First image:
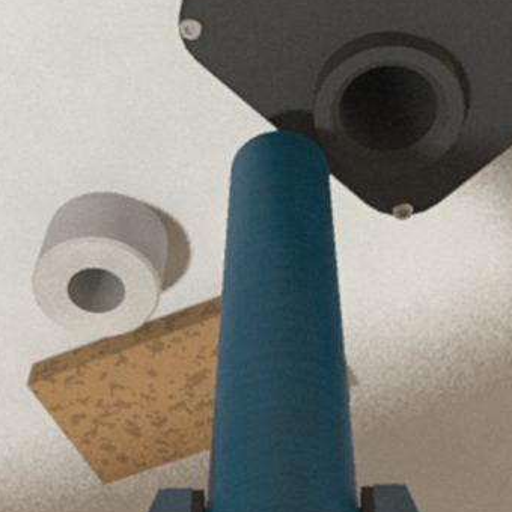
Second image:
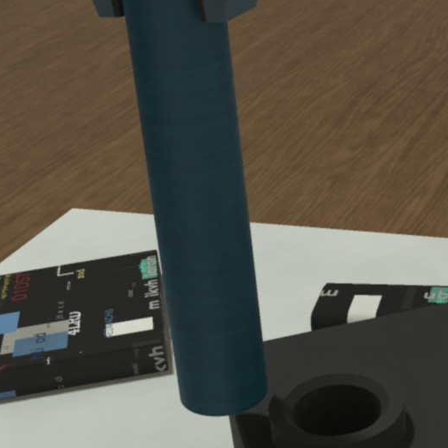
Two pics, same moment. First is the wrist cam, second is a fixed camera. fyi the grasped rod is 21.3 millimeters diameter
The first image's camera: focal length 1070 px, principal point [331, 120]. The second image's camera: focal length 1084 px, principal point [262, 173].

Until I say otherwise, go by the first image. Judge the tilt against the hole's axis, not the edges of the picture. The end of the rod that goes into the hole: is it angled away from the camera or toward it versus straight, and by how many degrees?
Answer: Away from the camera, 2°
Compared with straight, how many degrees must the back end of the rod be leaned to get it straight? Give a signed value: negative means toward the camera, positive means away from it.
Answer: +2°
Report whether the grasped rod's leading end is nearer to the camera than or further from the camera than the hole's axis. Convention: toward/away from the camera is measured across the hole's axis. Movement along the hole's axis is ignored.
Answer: Further
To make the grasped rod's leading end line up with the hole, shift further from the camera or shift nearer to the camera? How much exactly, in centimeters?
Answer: Nearer, 0.99 cm
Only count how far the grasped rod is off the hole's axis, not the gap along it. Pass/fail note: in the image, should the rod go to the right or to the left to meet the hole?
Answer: To the right
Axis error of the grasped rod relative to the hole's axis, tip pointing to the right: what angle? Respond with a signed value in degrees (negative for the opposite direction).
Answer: 0
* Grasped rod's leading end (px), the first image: [279, 173]
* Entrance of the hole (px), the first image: [389, 113]
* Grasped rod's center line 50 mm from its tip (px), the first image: [281, 320]
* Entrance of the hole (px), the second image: [335, 403]
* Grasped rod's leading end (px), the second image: [224, 391]
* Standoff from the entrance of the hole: 0.45 cm
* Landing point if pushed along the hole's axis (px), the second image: [226, 407]
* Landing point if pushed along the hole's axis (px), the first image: [279, 162]
